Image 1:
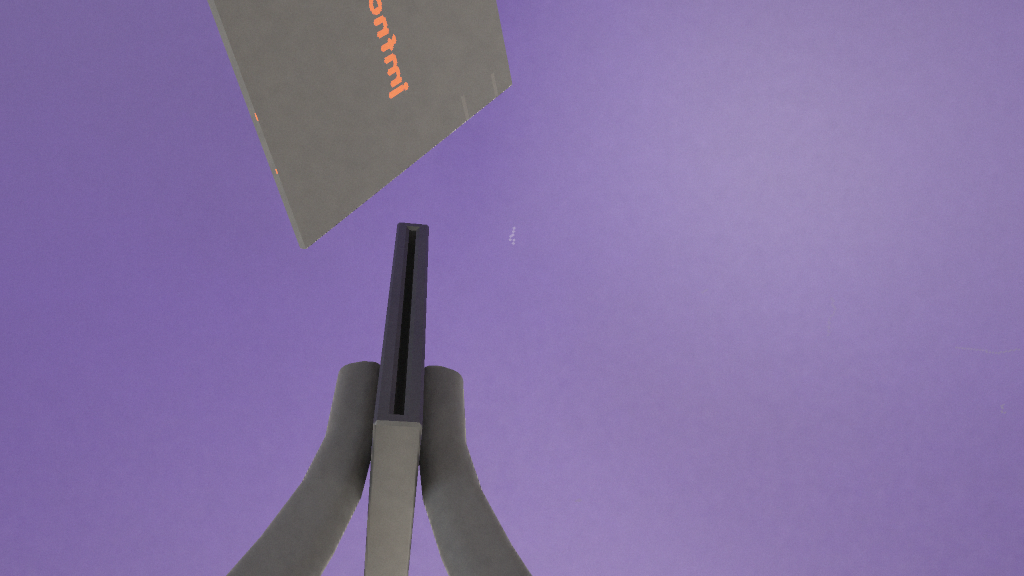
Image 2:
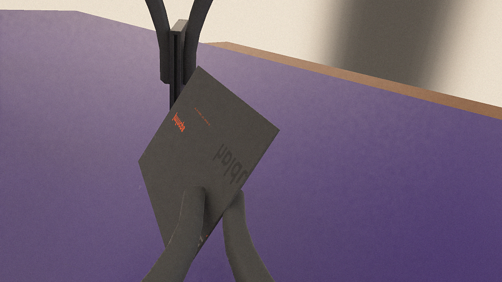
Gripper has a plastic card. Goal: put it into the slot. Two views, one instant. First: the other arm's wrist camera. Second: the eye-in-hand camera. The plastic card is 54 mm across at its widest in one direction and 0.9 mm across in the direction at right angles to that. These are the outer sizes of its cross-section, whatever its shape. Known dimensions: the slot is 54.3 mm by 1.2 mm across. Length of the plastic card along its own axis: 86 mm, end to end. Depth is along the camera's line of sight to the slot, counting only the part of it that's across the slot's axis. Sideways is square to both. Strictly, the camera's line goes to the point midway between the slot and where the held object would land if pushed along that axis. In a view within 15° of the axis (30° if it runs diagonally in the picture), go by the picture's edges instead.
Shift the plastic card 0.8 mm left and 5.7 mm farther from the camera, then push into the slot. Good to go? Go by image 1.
Not yet. That move goes the wrong way. Tilt the plastic card's back end 18 degrees right and 3 degrees farther from the camera, pivoting on its leading end. Turn it 32 degrees counterclockwise, as seen from its back end. Shift the plastic card 0.8 mm left and 5.7 mm closer to the camera. Then slide it straight in.
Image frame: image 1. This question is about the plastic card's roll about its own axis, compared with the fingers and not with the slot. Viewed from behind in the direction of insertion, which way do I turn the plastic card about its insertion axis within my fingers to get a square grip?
Anticlockwise
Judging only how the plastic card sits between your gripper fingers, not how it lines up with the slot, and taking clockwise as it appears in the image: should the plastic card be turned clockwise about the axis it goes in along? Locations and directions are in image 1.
No
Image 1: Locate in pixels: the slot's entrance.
[407, 300]
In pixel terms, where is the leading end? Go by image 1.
[424, 153]
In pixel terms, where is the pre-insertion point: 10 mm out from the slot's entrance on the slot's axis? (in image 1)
[412, 238]
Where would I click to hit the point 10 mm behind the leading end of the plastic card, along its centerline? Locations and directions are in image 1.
[406, 85]
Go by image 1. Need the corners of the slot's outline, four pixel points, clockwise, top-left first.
[409, 229], [416, 230], [404, 406], [394, 405]
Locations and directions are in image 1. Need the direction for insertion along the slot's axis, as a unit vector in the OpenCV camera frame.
[-0.13, 0.88, 0.45]
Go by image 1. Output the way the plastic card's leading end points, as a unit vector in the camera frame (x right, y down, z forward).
[0.18, 0.84, 0.51]
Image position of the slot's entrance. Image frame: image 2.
[175, 89]
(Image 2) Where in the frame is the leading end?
[168, 114]
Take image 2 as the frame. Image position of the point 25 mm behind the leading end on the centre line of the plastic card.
[179, 133]
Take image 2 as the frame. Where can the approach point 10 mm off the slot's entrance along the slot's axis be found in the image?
[172, 95]
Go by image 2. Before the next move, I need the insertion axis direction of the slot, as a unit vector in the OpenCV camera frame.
[-0.07, -0.42, 0.90]
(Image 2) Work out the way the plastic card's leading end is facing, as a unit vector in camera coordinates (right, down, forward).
[-0.38, -0.37, 0.85]
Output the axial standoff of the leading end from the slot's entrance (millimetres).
20.7
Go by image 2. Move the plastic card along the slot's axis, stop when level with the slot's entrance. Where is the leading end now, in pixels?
[173, 100]
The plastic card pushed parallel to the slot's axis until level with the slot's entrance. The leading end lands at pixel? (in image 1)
[413, 283]
